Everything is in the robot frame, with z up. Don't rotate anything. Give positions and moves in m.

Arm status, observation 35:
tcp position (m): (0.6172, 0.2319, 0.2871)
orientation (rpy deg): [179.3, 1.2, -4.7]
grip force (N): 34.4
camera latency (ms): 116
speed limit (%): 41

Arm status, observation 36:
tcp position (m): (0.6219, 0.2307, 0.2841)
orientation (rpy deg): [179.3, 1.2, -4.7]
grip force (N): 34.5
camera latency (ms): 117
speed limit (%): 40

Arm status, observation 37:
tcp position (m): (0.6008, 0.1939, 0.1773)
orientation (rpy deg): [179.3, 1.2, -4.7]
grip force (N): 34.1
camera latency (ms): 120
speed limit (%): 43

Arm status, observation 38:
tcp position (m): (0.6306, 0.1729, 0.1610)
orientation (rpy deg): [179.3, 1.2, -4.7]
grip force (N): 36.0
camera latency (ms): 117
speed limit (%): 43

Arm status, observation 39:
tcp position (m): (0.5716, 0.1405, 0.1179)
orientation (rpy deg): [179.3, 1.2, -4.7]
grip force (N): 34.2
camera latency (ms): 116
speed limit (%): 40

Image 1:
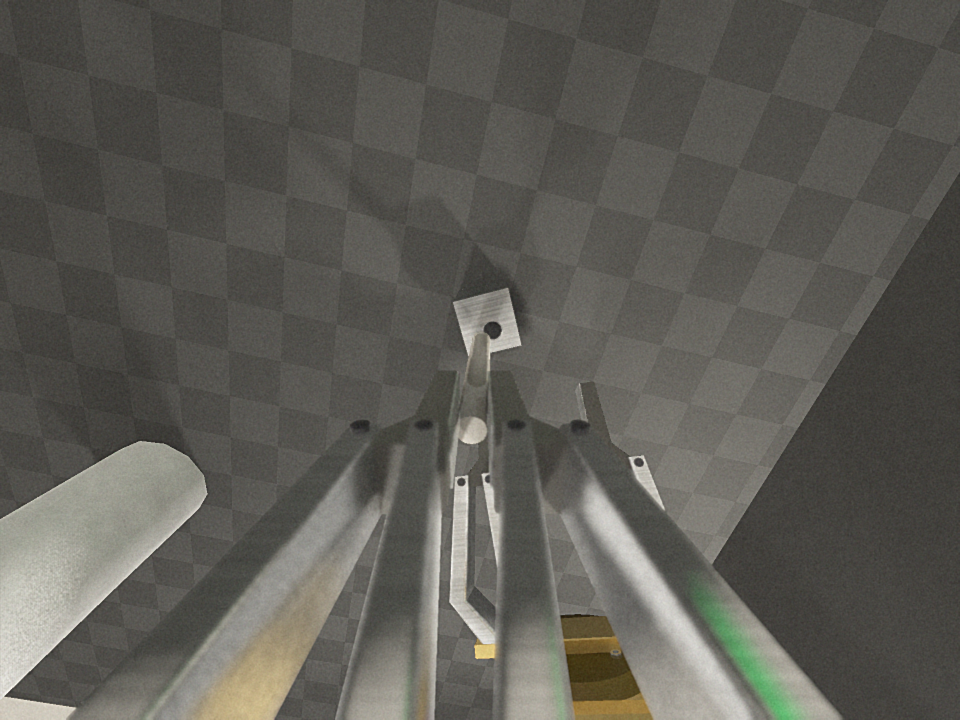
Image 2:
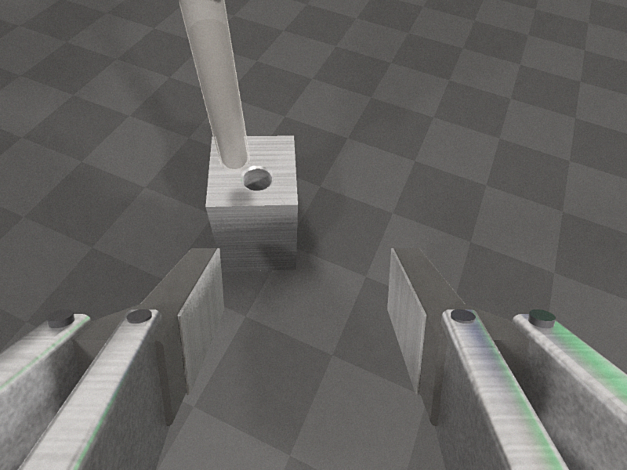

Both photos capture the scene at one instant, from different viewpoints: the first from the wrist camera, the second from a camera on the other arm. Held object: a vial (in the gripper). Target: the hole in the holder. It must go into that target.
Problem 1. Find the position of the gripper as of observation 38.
(0.6306, 0.1729, 0.1610)
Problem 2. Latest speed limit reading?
40%
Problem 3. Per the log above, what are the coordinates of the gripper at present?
(0.5716, 0.1405, 0.1179)
